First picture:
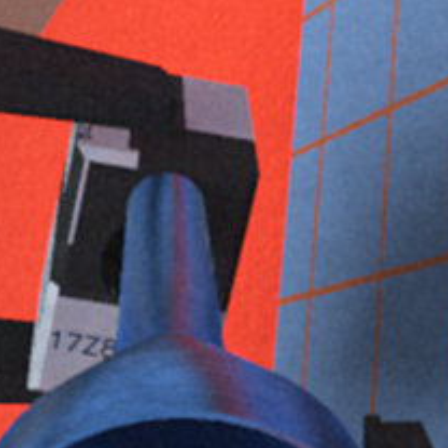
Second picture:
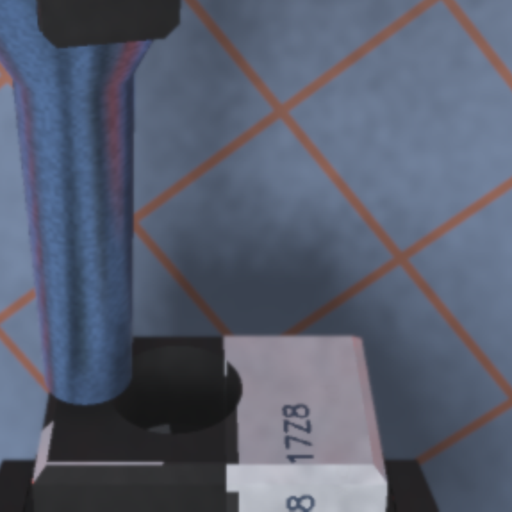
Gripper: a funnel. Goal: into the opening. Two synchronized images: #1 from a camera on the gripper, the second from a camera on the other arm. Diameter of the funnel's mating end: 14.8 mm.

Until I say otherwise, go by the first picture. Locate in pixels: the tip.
[165, 208]
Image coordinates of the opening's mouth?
[158, 265]
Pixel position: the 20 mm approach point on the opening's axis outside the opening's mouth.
[159, 337]
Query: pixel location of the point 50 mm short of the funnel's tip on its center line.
[171, 405]
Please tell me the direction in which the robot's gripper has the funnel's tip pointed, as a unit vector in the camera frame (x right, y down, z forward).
[-0.04, -0.28, 0.96]
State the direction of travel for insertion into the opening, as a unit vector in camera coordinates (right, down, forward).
[-0.04, -0.28, 0.96]
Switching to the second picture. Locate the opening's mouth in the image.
[176, 387]
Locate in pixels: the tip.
[88, 375]
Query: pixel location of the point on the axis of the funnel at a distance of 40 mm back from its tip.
[75, 111]
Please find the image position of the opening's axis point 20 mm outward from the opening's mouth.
[174, 265]
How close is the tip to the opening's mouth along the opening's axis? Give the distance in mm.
3.0 mm
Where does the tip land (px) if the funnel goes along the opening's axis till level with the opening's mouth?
[89, 393]
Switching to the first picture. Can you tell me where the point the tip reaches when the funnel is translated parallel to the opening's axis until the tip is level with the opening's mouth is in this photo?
[165, 198]
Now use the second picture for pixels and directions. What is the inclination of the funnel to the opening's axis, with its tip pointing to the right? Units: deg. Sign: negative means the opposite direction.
0.0
